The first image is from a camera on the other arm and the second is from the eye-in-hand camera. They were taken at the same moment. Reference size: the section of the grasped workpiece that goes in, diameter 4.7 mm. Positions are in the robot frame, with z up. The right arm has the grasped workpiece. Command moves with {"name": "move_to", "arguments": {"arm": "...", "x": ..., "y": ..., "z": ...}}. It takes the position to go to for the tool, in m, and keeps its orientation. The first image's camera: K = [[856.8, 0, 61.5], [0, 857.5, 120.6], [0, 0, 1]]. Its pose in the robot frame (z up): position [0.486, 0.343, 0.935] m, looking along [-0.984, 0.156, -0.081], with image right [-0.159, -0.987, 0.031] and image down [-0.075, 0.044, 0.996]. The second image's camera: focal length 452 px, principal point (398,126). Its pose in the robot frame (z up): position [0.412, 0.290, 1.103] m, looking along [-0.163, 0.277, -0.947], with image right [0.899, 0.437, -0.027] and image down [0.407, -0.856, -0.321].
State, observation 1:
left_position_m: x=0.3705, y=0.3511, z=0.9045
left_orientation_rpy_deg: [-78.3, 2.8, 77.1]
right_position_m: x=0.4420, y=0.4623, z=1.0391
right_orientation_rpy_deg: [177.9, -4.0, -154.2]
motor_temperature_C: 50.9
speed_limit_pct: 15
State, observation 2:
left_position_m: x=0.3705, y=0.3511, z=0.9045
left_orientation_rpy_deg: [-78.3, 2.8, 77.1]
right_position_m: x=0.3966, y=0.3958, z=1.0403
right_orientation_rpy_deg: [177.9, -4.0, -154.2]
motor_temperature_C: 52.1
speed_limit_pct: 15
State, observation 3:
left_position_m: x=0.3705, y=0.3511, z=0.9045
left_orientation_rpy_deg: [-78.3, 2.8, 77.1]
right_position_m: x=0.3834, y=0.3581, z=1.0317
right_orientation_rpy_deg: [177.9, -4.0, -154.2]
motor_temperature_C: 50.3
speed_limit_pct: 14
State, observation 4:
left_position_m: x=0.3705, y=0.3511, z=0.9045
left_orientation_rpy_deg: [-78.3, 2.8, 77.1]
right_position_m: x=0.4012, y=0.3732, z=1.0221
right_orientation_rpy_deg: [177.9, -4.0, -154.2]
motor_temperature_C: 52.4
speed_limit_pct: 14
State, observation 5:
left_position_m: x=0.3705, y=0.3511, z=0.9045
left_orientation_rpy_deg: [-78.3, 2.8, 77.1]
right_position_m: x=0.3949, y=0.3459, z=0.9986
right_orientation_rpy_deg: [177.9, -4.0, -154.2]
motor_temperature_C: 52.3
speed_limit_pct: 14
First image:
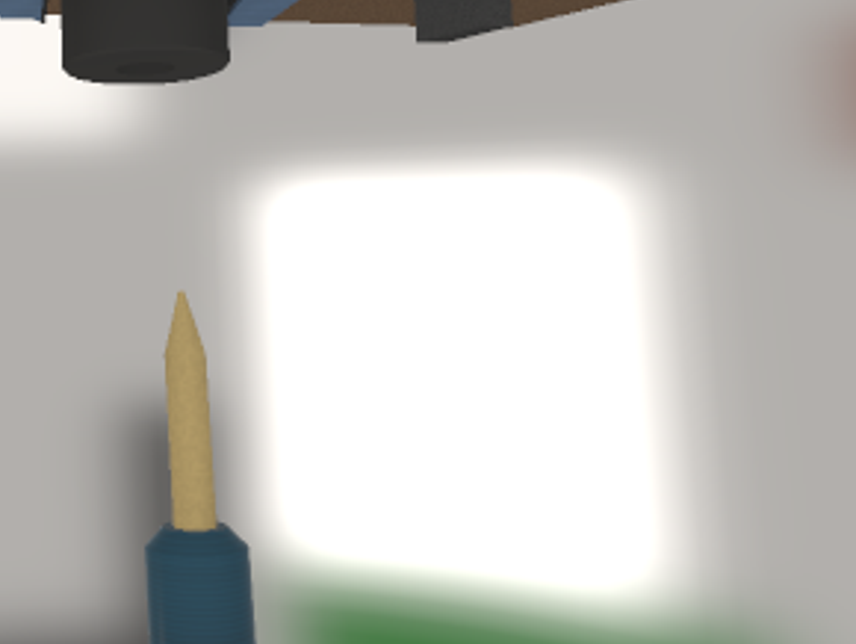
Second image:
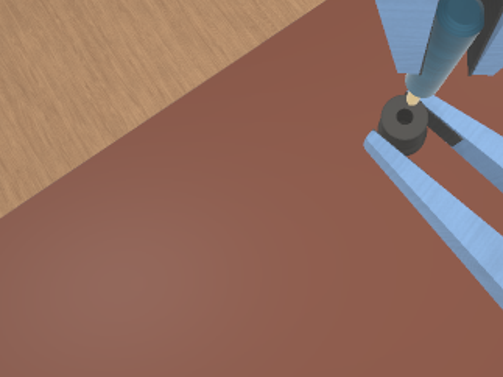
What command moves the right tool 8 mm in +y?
{"name": "move_to", "arguments": {"arm": "right", "x": 0.3949, "y": 0.3539, "z": 0.9986}}
